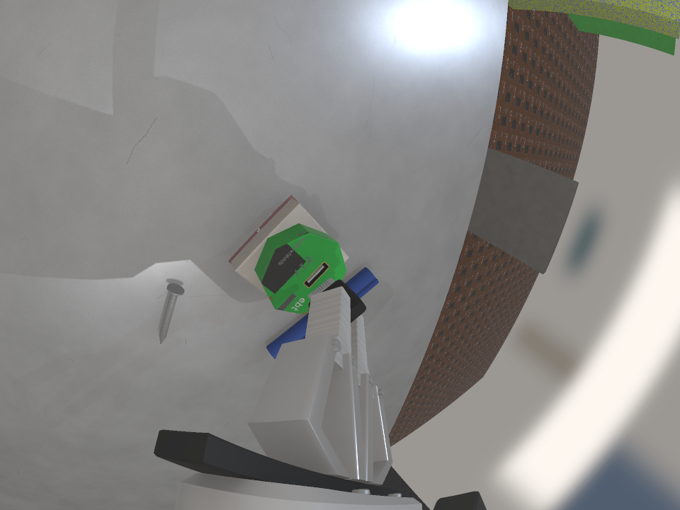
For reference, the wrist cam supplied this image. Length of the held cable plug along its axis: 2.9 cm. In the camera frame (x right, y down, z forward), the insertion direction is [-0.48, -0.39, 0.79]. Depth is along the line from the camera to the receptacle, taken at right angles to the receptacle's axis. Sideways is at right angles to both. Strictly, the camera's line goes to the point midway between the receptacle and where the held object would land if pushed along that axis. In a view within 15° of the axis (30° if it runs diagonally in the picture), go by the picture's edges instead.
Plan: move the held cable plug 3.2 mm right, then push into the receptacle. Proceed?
No. Roll the held cable plug 10 degrees counterclockwise, as seen from its tail end. Then make that move, and guide it straight in.
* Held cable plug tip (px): (320, 288)
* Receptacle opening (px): (316, 275)
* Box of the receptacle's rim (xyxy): [303, 262, 329, 287]
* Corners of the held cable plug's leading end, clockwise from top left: (307, 295), (330, 276), (334, 281), (310, 300)
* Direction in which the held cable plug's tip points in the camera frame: [-0.48, -0.39, 0.79]
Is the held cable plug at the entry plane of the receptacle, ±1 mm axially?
No
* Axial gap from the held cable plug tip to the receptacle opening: 11.0 mm
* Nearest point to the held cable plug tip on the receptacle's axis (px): (324, 284)
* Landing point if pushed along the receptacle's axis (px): (312, 279)
